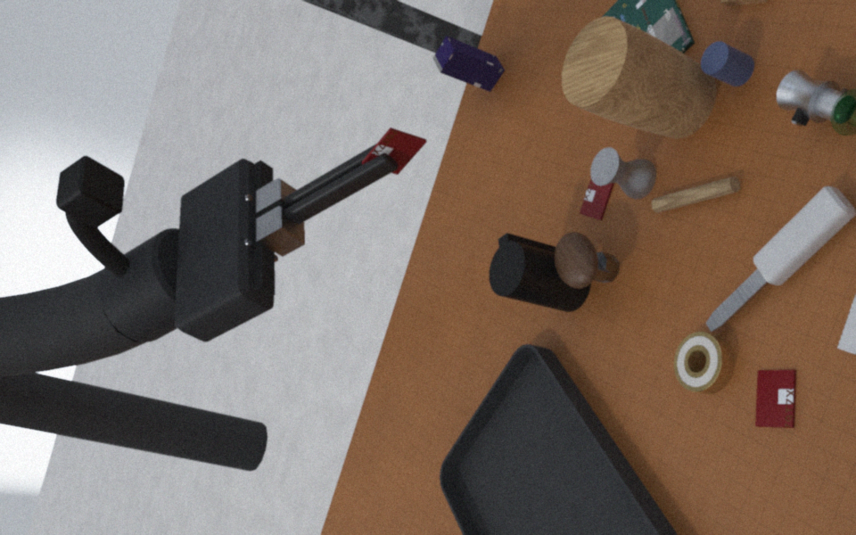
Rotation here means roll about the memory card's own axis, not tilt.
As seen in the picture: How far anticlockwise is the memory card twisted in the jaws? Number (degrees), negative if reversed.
2

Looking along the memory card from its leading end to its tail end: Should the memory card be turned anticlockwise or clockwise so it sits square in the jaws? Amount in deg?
Clockwise, 2°
